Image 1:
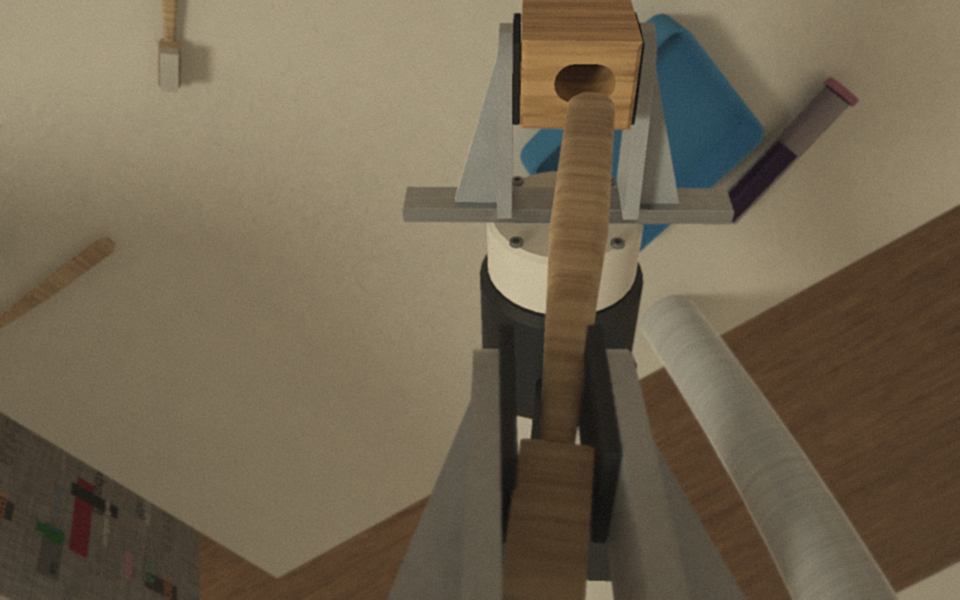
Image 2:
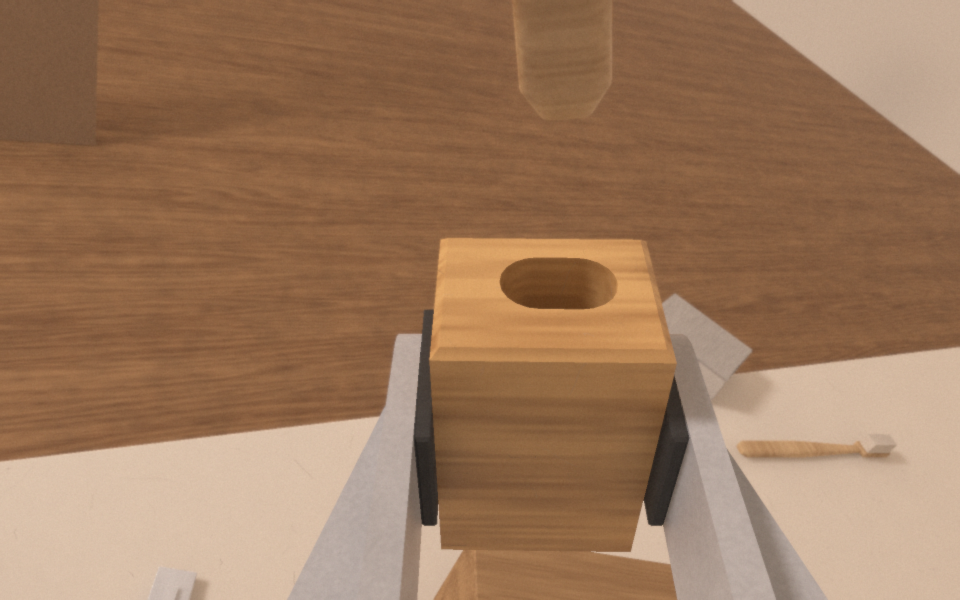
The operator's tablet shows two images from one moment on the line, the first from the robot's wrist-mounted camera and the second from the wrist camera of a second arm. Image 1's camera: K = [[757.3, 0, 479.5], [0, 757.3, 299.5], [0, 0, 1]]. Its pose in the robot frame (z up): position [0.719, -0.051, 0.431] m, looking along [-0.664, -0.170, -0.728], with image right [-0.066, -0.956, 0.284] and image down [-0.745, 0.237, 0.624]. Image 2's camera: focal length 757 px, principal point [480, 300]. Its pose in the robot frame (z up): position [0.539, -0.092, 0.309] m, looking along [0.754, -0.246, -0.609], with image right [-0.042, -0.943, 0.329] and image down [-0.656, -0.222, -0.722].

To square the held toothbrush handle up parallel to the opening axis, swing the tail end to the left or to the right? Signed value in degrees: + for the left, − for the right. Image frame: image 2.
-6

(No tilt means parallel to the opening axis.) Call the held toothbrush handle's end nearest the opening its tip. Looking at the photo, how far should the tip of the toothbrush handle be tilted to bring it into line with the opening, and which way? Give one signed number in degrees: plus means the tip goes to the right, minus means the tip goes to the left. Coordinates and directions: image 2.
-6°

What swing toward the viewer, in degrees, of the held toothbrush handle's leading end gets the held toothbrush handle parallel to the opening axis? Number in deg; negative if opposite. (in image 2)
3

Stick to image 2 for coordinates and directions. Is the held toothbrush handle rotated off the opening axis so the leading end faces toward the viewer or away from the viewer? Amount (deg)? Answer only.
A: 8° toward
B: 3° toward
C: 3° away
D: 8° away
C

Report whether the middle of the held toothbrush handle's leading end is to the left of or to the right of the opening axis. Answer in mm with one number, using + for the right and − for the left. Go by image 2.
-0.9

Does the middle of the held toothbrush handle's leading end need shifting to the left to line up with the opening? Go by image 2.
no

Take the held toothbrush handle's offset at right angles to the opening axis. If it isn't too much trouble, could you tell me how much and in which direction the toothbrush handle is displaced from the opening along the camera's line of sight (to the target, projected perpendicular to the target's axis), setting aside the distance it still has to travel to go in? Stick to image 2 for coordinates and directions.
7.0 mm away from the camera

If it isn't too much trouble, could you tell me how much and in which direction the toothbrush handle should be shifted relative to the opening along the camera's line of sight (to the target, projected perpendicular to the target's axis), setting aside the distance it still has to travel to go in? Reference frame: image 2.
7.0 mm toward the camera

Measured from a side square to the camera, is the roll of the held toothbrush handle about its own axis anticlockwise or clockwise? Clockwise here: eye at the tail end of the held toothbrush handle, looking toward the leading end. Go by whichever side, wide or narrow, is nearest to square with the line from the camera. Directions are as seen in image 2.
anticlockwise
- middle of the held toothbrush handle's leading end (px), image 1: [591, 99]
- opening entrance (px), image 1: [584, 83]
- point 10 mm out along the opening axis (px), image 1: [586, 100]
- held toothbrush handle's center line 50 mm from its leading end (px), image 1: [579, 222]
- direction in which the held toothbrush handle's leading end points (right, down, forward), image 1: [0.16, -0.69, 0.71]
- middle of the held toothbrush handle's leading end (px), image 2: [566, 111]
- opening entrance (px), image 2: [558, 282]
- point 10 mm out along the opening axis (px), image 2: [563, 225]
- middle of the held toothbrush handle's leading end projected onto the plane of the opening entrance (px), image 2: [554, 252]
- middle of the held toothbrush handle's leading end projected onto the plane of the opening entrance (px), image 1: [586, 59]

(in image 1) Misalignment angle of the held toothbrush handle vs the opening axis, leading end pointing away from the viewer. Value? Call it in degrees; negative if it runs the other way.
-1
